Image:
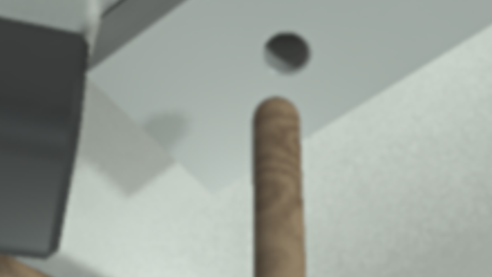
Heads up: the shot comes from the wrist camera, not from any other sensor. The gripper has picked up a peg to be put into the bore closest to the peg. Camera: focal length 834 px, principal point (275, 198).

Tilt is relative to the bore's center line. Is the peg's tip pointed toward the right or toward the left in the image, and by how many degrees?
Toward the right, 2°
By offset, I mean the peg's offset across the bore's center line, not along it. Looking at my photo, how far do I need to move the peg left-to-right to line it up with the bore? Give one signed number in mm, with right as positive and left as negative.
+2 mm
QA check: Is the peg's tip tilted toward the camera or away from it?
The tip is tilted 20° toward the camera.
